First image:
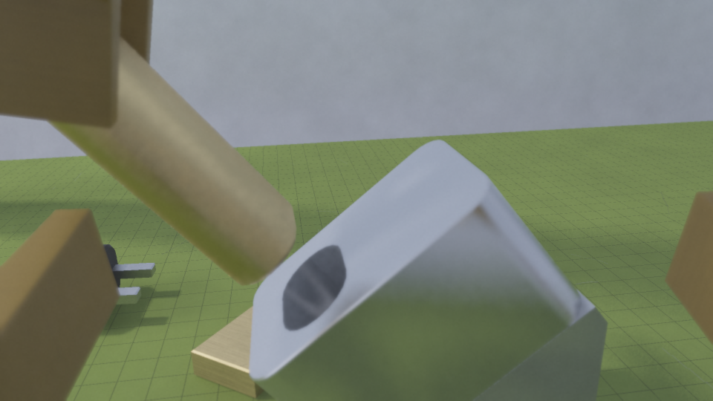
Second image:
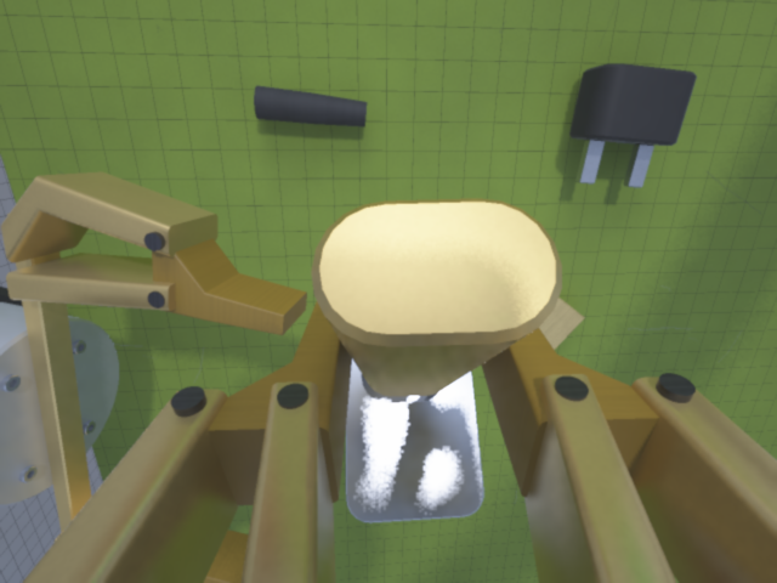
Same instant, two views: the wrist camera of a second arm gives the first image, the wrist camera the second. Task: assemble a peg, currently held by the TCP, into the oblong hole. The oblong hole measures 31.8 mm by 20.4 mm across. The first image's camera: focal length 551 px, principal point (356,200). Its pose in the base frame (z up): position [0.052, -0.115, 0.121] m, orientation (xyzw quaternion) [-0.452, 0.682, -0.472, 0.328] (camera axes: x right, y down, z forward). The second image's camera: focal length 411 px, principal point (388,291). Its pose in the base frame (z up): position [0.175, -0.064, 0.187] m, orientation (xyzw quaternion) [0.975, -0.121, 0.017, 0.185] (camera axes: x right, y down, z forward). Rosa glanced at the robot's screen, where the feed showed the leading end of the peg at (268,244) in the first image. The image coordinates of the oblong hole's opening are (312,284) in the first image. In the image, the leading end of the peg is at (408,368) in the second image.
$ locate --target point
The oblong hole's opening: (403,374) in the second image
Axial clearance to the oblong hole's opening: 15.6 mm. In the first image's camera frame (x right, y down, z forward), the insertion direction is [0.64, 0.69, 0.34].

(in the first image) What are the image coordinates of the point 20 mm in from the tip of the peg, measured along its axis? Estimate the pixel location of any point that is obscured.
(208,188)

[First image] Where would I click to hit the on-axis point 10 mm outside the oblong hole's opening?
(285,258)

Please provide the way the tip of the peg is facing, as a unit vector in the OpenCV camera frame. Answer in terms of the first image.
[0.62, 0.66, 0.42]

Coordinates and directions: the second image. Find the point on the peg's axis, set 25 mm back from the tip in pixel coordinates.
(411,357)

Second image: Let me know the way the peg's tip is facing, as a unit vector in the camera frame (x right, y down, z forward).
[0.01, 0.30, 0.95]

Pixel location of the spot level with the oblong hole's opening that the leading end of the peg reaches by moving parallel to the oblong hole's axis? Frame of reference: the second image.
(403,373)

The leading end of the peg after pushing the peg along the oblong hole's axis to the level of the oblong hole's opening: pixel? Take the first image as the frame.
(311,285)

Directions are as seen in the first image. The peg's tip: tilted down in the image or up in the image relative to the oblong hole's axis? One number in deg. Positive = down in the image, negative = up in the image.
-1.1

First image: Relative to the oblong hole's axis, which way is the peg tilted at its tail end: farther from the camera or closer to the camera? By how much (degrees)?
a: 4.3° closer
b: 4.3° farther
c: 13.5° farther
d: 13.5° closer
a

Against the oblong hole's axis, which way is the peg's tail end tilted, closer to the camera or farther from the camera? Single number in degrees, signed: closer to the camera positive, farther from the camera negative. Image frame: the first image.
+4.3

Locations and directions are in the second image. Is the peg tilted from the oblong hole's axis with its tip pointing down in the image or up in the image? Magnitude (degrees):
0.4° up

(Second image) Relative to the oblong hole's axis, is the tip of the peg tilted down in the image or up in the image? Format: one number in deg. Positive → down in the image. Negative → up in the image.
-0.4
